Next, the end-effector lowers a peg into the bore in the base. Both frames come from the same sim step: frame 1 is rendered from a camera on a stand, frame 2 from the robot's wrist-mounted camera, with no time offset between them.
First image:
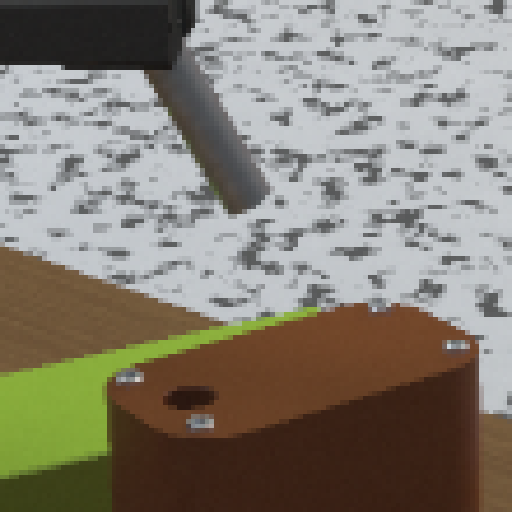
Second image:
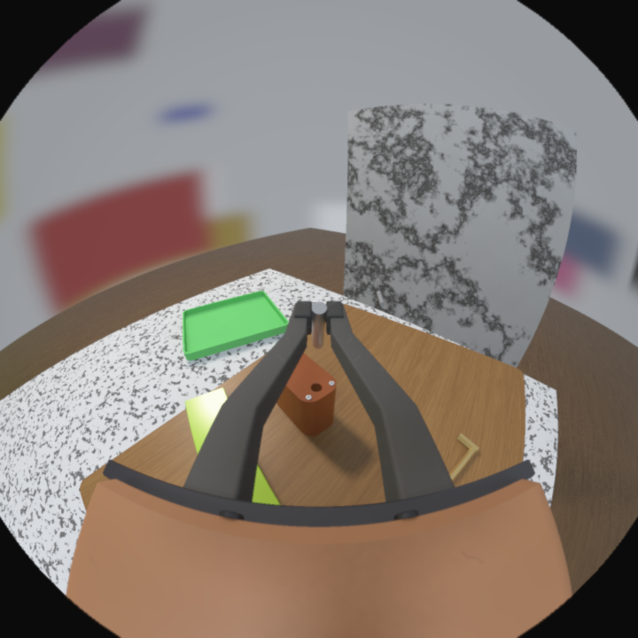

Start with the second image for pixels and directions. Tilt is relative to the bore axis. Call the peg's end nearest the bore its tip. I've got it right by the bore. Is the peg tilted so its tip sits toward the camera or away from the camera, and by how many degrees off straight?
Tip away from the camera, 27°
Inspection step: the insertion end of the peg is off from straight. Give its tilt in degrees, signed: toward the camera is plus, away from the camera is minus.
-27°
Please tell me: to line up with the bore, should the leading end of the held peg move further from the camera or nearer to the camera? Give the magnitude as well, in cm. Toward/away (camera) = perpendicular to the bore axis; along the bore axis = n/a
Nearer, 1.0 cm
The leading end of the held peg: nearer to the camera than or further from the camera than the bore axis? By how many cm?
Further, 1.0 cm
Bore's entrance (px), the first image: (189, 397)
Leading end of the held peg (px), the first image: (250, 202)
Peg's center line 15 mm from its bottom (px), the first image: (199, 116)
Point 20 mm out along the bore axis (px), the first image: (183, 273)
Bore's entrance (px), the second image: (316, 387)
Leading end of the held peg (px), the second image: (318, 343)
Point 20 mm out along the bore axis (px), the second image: (316, 367)
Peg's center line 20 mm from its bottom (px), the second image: (318, 329)
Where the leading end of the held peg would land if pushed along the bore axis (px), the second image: (318, 376)
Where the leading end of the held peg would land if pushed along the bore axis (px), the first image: (257, 401)
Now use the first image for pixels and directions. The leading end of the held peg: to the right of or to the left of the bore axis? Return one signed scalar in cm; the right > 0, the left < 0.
+1.0
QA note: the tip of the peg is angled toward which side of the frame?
Right
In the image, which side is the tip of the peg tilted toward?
Right
